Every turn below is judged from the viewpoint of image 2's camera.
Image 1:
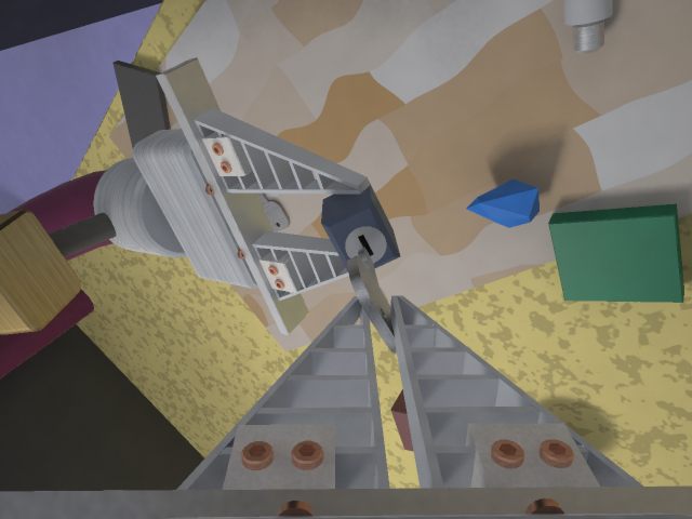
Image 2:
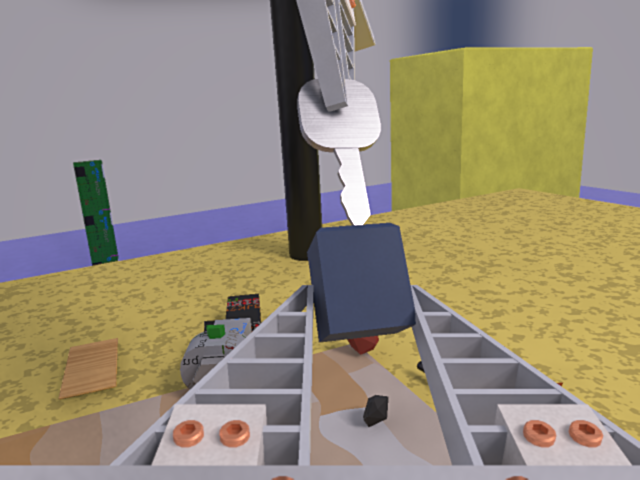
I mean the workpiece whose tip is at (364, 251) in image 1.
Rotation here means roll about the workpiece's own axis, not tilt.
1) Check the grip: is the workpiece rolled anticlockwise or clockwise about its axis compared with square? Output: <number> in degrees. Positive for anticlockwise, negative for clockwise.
-30
